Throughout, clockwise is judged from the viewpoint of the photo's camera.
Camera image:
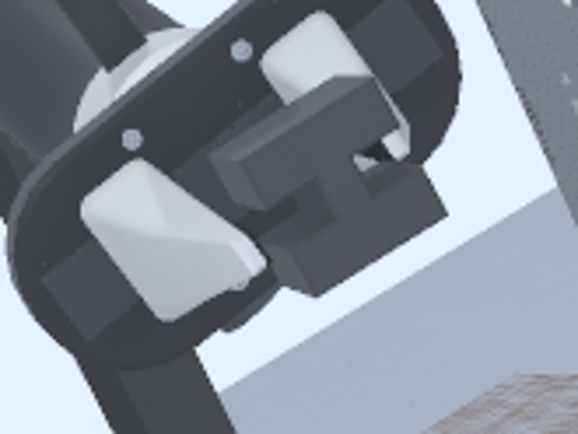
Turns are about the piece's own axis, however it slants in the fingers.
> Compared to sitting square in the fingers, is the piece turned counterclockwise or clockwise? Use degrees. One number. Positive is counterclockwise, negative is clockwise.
-7
